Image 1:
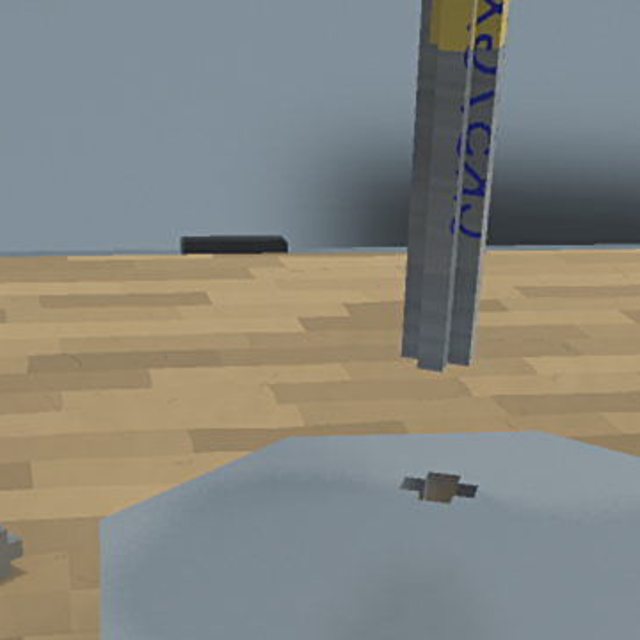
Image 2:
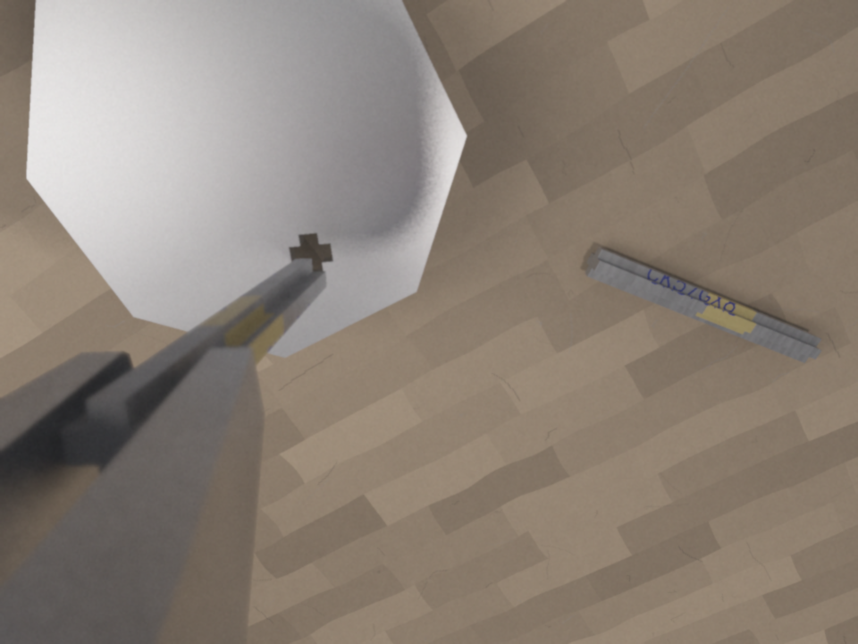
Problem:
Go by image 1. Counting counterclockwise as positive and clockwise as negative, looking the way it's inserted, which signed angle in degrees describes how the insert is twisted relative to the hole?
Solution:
-4°
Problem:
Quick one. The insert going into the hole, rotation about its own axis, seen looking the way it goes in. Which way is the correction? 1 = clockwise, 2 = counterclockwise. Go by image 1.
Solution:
2
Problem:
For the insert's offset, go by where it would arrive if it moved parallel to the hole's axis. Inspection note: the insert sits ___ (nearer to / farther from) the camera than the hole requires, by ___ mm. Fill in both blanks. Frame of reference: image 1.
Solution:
Farther from, 1.2 mm
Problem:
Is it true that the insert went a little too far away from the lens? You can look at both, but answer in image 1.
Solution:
Yes
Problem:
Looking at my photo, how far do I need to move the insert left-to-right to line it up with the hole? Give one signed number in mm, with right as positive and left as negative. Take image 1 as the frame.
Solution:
+1.9 mm
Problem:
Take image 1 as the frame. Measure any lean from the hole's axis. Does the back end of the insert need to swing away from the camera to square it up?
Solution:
Yes
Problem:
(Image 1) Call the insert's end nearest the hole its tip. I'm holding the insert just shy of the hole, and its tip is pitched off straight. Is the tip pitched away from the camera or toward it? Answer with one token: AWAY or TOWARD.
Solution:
AWAY
